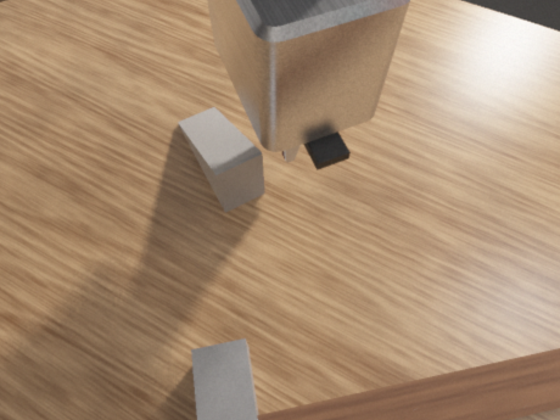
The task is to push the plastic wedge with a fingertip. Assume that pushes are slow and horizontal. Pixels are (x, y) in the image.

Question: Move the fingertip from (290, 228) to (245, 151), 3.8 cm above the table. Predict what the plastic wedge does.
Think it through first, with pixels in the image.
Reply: In the image, it goes mostly up.
The center of mass is at (224, 157). Projected to the push's height, it's at (219, 136).
The push's line passes right of the center of mass.
Pushing up, right of the center of mass, turns it counterclockwise.
Answer: It slides, and turns counterclockwise by about 5° (seen from above).
